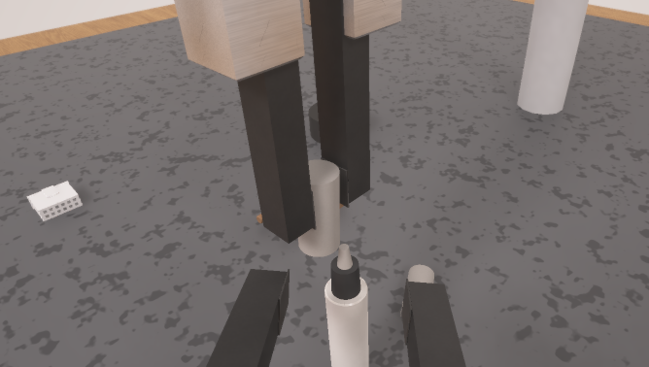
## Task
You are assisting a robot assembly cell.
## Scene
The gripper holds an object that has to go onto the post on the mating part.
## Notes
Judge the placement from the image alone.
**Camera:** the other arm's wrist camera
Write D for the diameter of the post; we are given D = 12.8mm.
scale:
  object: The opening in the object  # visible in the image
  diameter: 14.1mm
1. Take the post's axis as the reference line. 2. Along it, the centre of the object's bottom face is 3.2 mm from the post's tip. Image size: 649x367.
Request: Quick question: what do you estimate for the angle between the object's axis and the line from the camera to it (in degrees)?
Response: 48

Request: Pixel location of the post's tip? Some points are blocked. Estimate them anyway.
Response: [343, 246]

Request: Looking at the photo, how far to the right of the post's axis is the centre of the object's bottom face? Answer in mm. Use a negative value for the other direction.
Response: -9.6

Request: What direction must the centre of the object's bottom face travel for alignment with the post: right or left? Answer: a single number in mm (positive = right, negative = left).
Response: 9.6

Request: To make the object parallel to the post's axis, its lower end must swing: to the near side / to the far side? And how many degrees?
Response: 0 degrees

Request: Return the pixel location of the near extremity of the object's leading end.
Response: [320, 257]

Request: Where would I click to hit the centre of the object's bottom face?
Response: [319, 243]

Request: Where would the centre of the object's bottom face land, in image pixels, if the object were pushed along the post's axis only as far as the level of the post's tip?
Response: [319, 249]

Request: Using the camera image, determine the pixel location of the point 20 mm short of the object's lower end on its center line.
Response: [317, 202]

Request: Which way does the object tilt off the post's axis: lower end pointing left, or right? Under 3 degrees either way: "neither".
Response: neither

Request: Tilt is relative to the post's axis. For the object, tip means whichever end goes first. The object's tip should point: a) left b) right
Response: b

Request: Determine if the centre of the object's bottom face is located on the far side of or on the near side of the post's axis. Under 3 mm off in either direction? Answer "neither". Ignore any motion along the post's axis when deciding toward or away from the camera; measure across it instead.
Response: neither

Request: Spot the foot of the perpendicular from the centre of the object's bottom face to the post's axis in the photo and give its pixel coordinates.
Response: [343, 241]

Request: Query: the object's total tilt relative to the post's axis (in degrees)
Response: 2
